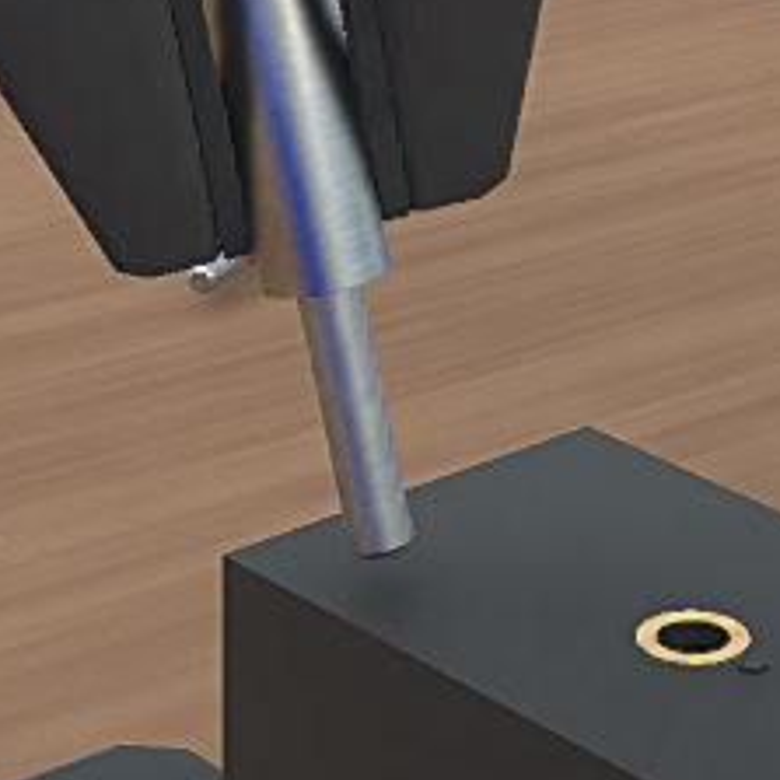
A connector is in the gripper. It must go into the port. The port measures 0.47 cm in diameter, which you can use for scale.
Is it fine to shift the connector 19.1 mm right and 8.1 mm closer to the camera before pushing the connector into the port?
Not yet. Tilt the connector's back end 12° right and 6° closer to the camera, pivoting on its leading end. Then make that move, and guide it straight in.
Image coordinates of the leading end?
(383, 550)
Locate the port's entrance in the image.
(693, 637)
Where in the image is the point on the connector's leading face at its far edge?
(385, 542)
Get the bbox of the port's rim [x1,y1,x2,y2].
[655, 620, 730, 655]
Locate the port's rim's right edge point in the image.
(731, 637)
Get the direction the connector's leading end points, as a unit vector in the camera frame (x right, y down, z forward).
[0.16, 0.97, 0.20]
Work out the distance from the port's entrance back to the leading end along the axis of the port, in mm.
1.7
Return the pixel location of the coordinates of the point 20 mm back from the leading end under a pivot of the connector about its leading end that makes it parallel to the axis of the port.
(388, 250)
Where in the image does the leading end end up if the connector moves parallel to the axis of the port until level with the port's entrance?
(383, 575)
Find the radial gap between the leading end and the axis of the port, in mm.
20.8
